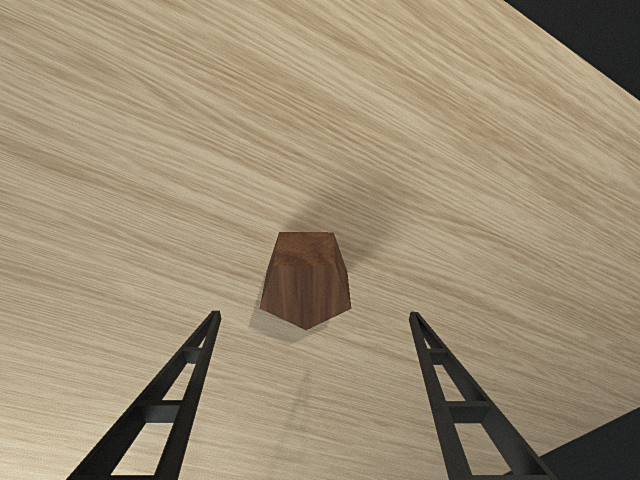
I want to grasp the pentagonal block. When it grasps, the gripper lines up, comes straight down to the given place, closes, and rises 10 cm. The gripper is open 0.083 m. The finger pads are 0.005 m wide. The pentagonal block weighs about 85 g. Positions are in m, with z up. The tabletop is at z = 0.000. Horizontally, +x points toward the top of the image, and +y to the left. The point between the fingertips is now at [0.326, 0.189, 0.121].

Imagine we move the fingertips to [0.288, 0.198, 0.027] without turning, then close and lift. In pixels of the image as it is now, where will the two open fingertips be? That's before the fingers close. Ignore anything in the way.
[248, 252] and [361, 253]

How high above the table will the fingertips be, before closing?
0.027 m

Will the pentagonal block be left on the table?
No.

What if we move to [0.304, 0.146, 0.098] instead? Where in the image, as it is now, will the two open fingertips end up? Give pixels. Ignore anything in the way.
[320, 311] and [475, 311]

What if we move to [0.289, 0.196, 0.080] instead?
[236, 304] and [373, 305]

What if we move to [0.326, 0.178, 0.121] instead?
[246, 314] and [435, 315]

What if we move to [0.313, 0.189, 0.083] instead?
[240, 279] and [390, 280]

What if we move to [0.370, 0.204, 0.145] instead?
[129, 275] and [402, 277]

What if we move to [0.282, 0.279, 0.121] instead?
[60, 373] and [223, 374]

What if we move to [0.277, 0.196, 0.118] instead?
[225, 373] and [380, 373]

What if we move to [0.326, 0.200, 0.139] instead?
[181, 349] and [391, 350]
